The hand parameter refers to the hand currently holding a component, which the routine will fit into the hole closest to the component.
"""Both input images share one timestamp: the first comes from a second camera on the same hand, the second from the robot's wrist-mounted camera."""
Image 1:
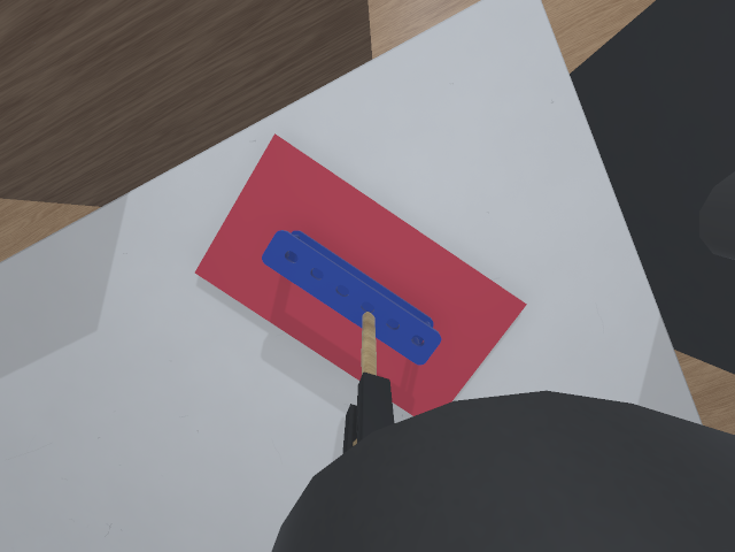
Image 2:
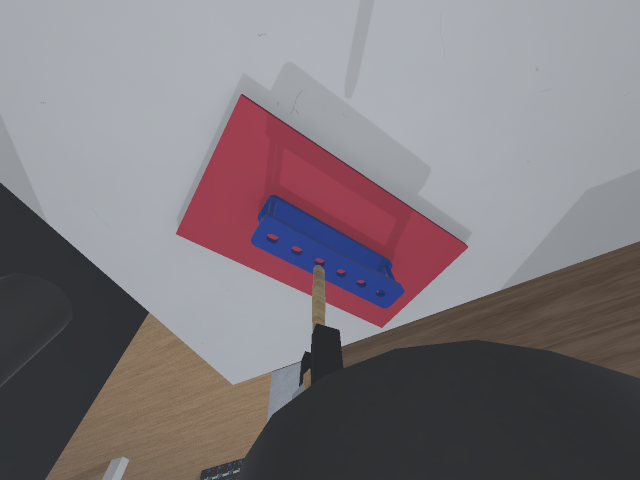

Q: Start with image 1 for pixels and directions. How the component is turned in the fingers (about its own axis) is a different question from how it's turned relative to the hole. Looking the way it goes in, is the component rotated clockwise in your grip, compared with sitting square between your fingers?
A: Yes

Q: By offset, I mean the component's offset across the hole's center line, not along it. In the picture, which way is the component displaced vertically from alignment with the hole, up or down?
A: Down

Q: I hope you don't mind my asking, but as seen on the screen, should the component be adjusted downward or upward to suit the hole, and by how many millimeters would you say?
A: Upward, 2.3 mm

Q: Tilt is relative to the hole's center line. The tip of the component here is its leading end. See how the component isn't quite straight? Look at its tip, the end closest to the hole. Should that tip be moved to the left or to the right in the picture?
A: Right

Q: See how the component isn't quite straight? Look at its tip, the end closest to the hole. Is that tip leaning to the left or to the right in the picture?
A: Left

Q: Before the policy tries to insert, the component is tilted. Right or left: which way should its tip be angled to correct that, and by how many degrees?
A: Right, 3.1 degrees

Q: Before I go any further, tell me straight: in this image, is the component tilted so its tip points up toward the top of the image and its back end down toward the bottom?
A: Yes

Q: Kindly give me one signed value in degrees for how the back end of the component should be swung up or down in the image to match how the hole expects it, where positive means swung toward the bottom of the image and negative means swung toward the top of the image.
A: -11.7°
